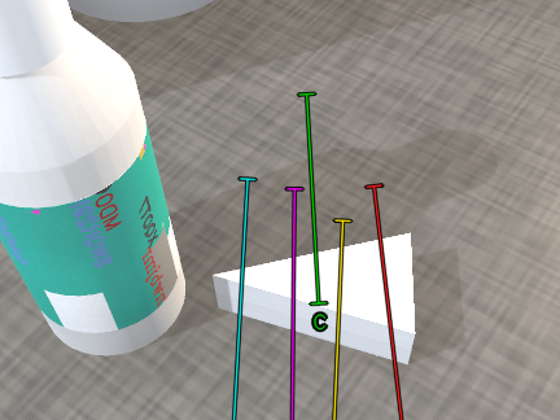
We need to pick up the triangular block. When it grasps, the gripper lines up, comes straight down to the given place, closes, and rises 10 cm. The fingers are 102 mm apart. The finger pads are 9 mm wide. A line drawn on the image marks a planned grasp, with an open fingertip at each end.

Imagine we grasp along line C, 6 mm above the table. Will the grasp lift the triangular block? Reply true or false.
false
